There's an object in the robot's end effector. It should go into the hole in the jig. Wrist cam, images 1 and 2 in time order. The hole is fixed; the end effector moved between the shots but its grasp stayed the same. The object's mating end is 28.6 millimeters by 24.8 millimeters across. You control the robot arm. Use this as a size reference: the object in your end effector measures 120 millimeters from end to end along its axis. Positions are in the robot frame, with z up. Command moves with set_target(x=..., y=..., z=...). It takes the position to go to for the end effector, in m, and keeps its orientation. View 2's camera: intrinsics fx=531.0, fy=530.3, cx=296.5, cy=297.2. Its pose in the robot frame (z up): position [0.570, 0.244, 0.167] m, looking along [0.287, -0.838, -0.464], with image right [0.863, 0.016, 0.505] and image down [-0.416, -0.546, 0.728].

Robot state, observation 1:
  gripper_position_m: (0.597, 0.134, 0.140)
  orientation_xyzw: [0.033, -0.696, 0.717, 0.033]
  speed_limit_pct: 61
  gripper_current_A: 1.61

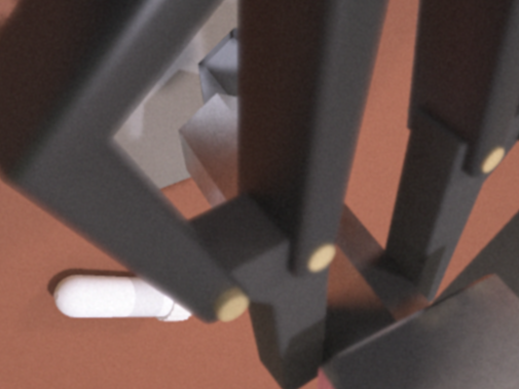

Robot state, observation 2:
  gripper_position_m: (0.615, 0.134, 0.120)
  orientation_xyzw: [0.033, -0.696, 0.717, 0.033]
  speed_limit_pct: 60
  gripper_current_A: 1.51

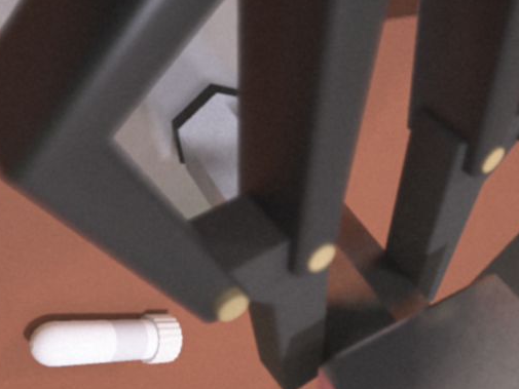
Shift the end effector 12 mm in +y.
set_target(x=0.615, y=0.146, z=0.120)

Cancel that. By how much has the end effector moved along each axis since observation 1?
(0.018, 0.000, -0.020)

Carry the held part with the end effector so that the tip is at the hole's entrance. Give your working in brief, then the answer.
Now at (0.615, 0.134, 0.120)
Move by (0.000, 0.000, -0.003)
x: 0.615 + 0.000 = 0.615
y: 0.134 + 0.000 = 0.134
z: 0.120 - 0.003 = 0.117
Final answer: set_target(x=0.615, y=0.134, z=0.117)
